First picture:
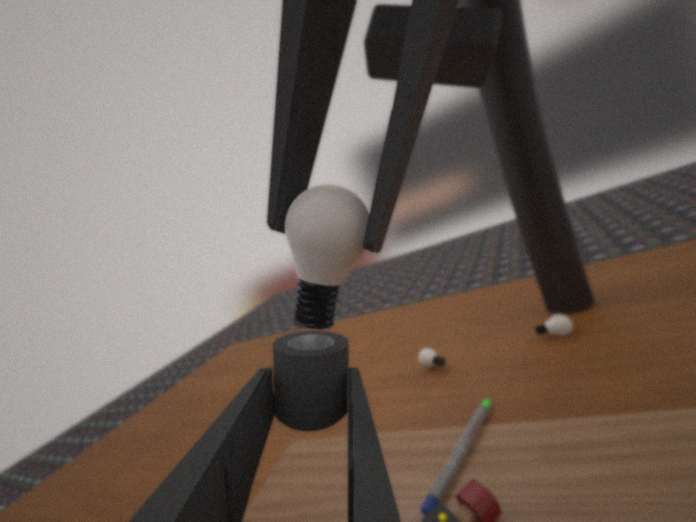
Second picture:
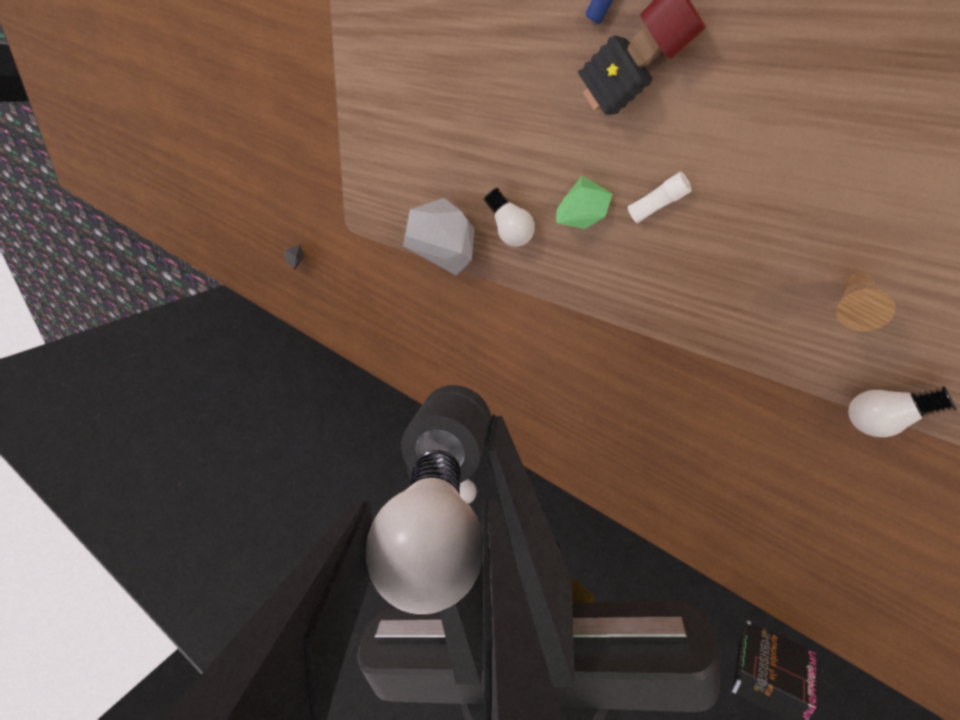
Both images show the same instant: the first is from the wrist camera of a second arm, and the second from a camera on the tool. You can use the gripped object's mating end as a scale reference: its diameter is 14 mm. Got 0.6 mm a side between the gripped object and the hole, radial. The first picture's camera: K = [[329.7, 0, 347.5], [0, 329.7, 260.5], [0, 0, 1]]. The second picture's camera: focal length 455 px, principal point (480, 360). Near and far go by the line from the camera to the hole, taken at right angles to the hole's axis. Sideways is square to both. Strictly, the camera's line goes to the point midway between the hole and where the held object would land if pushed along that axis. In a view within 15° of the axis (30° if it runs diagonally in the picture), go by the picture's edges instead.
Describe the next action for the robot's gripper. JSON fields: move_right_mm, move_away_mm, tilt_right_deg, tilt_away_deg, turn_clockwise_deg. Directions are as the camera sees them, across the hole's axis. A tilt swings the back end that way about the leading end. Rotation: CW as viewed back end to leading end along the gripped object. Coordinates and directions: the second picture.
{"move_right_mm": -1.6, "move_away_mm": -0.9, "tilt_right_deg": -9, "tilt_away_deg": 4, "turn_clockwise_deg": 0}
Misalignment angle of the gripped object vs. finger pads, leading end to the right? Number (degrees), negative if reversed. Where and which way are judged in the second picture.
0
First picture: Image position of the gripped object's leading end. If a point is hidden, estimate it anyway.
(312, 322)
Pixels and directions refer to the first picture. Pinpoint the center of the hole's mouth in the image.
(311, 341)
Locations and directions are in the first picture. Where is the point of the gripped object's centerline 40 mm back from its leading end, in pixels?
(334, 196)
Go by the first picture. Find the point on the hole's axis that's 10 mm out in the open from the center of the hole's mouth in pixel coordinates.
(310, 311)
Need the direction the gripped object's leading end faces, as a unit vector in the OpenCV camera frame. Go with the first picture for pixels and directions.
[-0.18, 0.98, 0.13]
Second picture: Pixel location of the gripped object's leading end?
(437, 469)
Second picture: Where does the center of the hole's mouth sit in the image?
(439, 451)
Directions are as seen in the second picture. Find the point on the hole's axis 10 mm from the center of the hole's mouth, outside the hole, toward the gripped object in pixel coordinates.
(430, 470)
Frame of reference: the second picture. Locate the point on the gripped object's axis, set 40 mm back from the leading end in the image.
(420, 582)
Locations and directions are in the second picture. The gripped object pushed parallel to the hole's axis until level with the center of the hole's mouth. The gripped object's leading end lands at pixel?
(443, 456)
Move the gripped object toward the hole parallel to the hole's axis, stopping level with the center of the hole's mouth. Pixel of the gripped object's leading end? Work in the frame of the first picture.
(312, 343)
